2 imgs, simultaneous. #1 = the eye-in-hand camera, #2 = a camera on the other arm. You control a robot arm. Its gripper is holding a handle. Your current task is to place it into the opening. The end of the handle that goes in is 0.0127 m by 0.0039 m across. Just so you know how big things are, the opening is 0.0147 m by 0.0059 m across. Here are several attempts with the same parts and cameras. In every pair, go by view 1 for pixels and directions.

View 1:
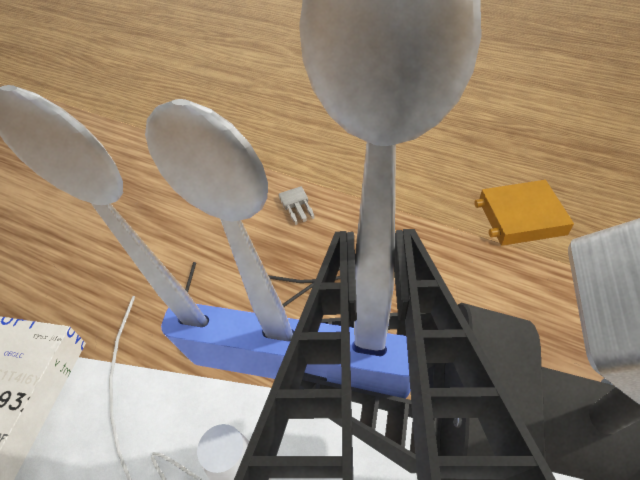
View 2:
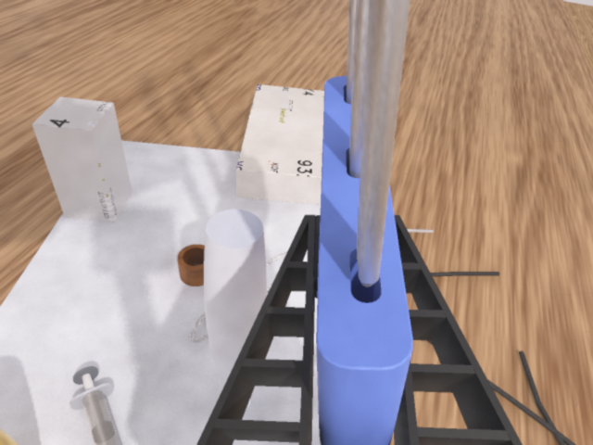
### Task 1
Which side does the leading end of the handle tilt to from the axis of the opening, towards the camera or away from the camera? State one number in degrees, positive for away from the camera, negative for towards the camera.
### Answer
0
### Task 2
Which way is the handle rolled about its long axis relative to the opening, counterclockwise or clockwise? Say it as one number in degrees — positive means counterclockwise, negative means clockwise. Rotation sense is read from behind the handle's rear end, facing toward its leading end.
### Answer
0
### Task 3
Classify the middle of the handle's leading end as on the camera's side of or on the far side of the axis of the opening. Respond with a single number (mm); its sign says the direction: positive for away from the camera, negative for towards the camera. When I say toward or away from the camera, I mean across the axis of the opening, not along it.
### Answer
0.2

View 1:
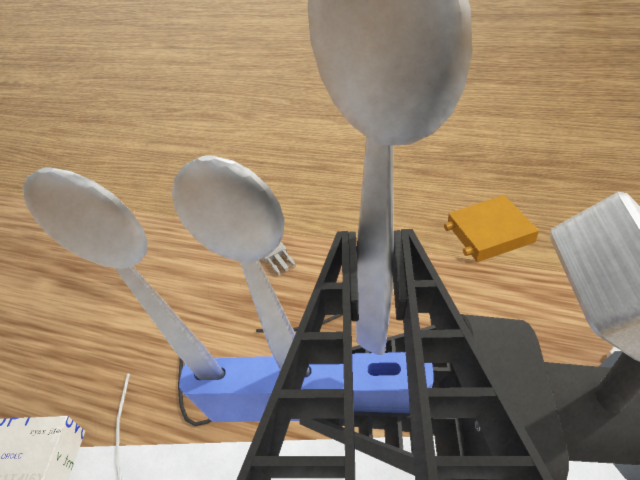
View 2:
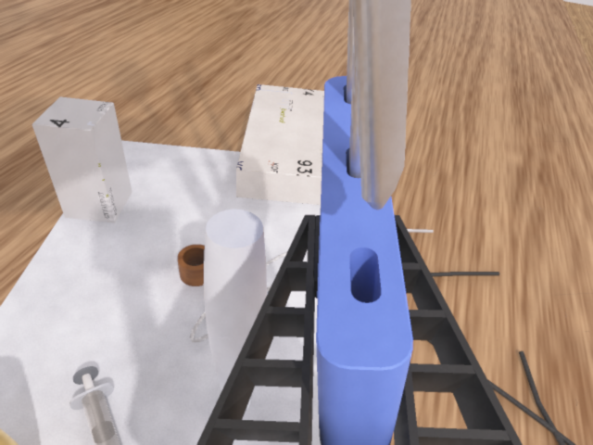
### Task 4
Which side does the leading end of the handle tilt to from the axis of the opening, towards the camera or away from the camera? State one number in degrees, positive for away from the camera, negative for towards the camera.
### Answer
5
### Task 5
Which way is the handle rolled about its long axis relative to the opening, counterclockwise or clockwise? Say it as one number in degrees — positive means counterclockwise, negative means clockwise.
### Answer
-29
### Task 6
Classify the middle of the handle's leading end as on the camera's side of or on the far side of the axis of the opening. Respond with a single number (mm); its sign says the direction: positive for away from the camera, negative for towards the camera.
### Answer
2.8

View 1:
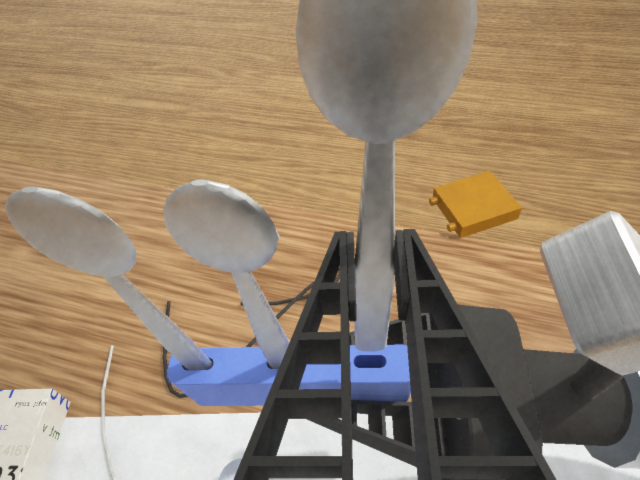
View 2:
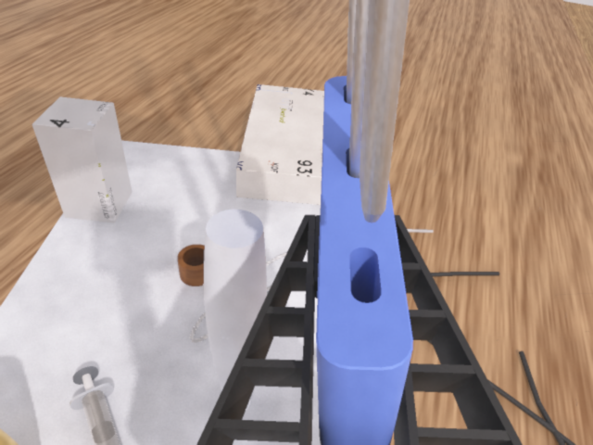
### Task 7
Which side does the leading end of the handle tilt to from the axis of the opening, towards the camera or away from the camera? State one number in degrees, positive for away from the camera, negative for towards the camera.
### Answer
0
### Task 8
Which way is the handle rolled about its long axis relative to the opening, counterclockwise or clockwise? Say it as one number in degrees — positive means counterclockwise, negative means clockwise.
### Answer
0
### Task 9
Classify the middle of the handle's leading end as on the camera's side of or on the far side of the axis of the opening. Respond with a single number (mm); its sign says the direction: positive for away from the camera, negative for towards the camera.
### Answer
0.0

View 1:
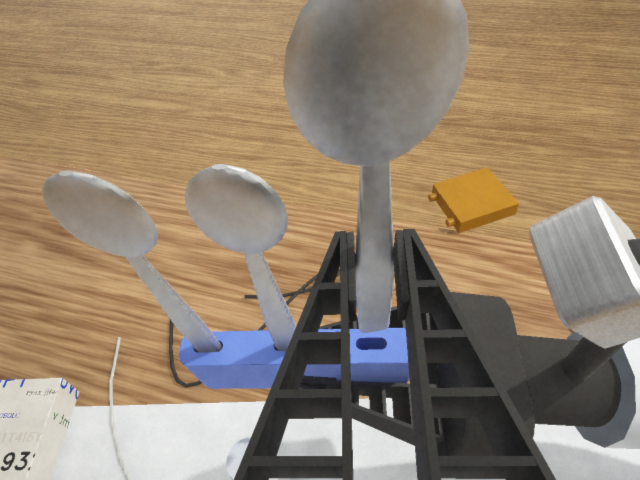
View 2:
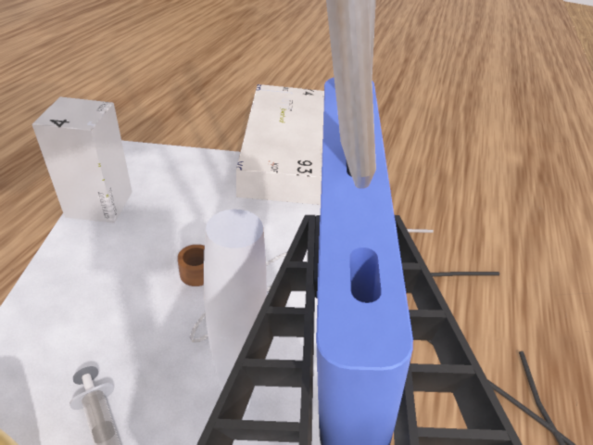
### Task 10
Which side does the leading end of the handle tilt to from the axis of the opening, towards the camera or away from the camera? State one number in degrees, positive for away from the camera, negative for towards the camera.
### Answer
6
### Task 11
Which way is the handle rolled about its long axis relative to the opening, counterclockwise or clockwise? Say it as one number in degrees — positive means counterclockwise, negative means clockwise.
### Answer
8
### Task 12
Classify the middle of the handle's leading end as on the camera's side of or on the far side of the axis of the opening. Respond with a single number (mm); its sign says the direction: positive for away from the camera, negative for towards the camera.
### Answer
-2.3
